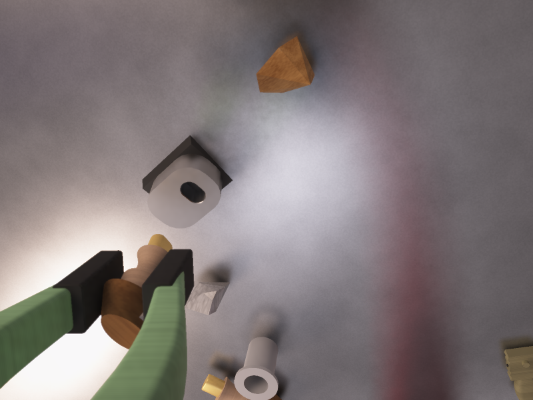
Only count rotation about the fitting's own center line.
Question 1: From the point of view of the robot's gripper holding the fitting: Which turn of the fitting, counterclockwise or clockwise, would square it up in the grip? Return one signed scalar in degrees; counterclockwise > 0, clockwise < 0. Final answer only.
-29.7
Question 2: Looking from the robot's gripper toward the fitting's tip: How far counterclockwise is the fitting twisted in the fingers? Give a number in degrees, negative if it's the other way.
29.7
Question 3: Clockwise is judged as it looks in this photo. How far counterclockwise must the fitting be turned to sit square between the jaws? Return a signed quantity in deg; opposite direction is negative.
-29.7
